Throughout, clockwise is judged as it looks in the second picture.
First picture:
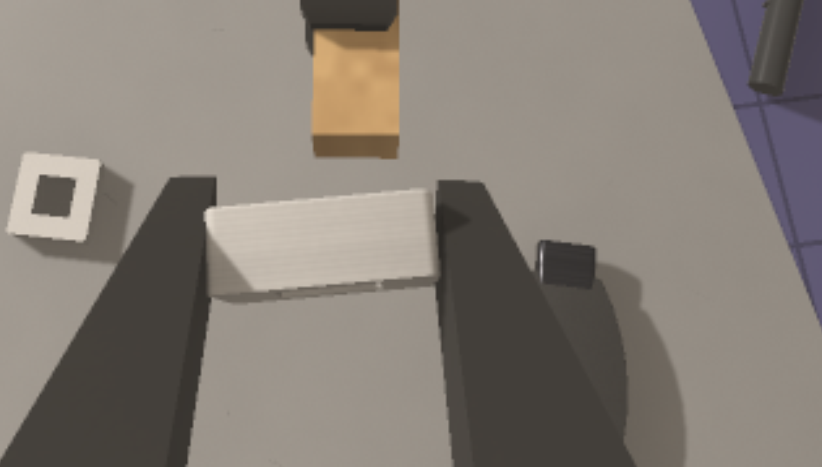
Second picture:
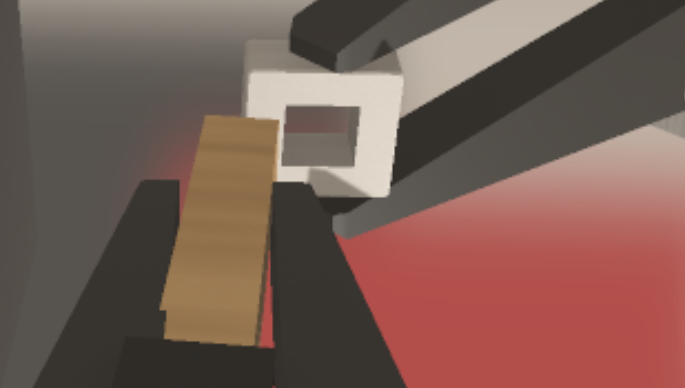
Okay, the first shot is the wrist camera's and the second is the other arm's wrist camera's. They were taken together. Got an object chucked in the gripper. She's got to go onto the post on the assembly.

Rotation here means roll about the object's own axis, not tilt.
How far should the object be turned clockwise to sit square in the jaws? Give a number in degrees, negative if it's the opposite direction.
-3.1
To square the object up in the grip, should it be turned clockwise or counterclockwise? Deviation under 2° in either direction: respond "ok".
counterclockwise
